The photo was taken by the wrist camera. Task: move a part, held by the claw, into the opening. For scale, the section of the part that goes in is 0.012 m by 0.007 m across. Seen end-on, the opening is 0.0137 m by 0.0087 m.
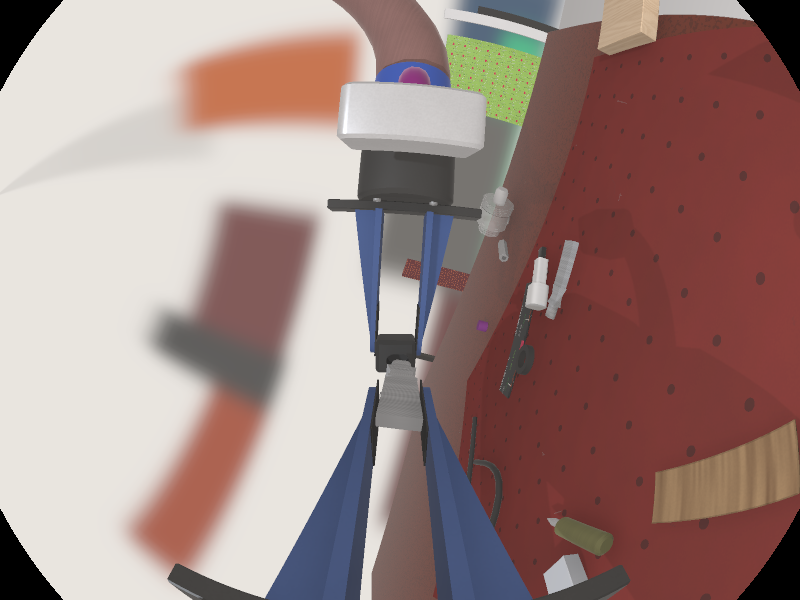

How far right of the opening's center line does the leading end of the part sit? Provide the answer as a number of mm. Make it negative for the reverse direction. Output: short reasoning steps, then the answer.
Leading end at (401, 365), opening at (397, 361)
Gap along the axis ≈ 4.5 mm
Pushed straight in, it lands at (401, 363)
Its miss has a component of 3.6 px right
Scale that way ≈ 1.62 px/mm
Offset = 3.6 / 1.62 = 2.2 mm
=> 2.2

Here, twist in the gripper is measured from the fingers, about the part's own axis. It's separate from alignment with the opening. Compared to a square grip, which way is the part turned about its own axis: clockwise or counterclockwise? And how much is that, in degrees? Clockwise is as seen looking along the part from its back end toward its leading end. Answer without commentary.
7 degrees clockwise

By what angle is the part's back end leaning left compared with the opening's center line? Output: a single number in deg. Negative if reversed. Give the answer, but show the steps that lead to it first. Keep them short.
Leading end at (401, 365)
50 mm back along its center line: (399, 401)
If it were straight, that would be at (401, 401)
The difference has a component of 2.0 px left
At about 2.32 px/mm, that's 2.0 / 2.32 = 0.9 mm
Its back end leans asin(0.9 / 50) = 1° that way, so its leading end points right
=> 1

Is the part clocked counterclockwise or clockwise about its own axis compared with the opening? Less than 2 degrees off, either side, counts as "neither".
clockwise

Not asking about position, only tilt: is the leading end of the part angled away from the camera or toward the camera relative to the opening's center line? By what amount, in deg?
0 degrees

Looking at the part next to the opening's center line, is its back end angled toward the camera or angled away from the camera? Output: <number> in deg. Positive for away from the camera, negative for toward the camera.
0

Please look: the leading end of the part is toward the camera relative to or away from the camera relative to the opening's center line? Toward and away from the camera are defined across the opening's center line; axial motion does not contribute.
away
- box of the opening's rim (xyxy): [386, 354, 408, 368]
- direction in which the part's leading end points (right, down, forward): [0.02, -0.09, 1.00]
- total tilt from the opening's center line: 1 degree
